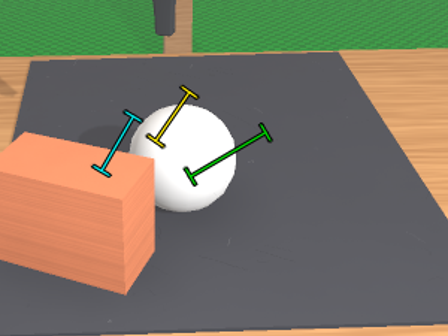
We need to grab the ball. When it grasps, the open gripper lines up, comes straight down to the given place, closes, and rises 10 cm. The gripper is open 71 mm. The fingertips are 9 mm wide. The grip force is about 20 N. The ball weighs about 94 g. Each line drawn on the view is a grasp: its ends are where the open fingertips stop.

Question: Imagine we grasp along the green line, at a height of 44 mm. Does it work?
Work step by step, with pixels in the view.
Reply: Open fingertips: (190, 176) and (265, 132)
Way in: clear.
The fingers overlap it by 11 mm from their tips.
They only catch its edge, so the first finger pushes it aside.
Answer: No
